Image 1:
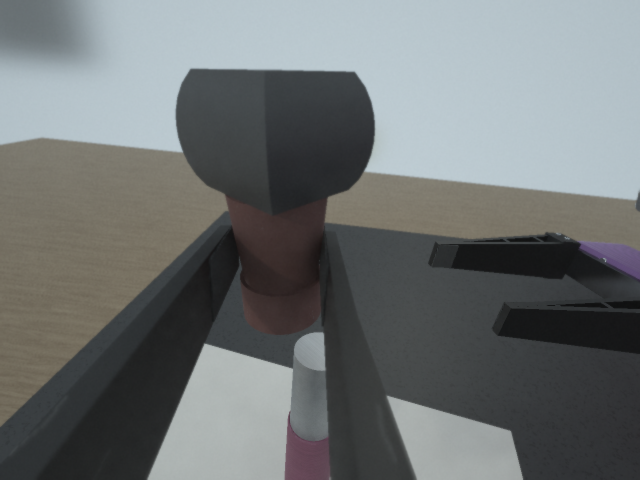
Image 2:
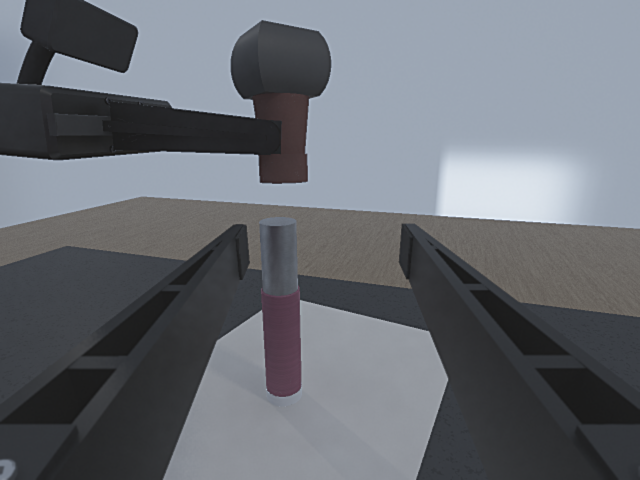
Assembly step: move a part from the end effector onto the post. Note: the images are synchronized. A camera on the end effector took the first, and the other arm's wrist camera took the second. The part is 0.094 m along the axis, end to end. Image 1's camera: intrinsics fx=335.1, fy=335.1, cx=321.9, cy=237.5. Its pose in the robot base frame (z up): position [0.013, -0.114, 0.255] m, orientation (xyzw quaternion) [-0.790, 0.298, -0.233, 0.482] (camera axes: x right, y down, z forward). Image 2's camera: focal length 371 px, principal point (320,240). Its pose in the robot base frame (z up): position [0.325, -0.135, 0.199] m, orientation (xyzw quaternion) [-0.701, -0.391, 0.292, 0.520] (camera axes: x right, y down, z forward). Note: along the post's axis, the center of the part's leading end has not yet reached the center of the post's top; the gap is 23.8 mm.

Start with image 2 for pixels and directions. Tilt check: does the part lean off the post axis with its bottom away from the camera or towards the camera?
towards
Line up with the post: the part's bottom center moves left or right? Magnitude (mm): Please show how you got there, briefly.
Bottom at (283,182), post at (277,221)
Gap along the axis ≈ 23.8 mm
Pushed straight on, it lands at (285,215)
Its miss has a component of 7.3 px right
Scale that way ≈ 1.45 px/mm
Offset = 7.3 / 1.45 = 5.0 mm
Final answer: left, 5.0 mm
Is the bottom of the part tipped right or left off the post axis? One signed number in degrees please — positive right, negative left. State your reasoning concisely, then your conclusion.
Bottom at (283,182)
50 mm back along its center line: (281,106)
If it were straight, that would be at (281,106)
The difference has a component of 0.2 px left
At about 1.51 px/mm, that's 0.2 / 1.51 = 0.1 mm
Its back end leans asin(0.1 / 50) = 0° that way
Final answer: 0
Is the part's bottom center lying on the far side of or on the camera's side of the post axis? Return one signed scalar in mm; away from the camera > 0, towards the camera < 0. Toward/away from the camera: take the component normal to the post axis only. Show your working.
Image 2: bottom at (283,182), post at (277,221)
Image 1: bottom at (283,308), post at (320,350)
Let g be the gap along the axis, d the offset away from image 2's camera, and s the offset to the right in image 2
s ≈ 5.1 mm
In image 2 it looks 27.3 mm out along the axis: 0.97 g + 0.24 d = 27.3
In image 1 it looks -18.2 mm across the axis (right is positive): -0.92 d - 0.39 s = -18.2
Solving: g = 23.8 mm, d = 17.6 mm
Final answer: 17.6
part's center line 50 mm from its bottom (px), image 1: (278,202)
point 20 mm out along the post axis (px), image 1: (323,316)
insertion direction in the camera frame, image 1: [-0.08, 0.90, 0.43]
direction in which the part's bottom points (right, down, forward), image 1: [-0.02, 0.89, 0.45]
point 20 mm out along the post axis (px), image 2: (276,191)
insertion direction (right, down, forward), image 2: [0.00, 0.96, 0.29]
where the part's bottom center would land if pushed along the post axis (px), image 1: (281,349)
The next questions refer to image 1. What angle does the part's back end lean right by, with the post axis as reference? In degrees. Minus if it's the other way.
-4
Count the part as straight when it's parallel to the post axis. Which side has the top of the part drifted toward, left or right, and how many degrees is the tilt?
Left, 4°
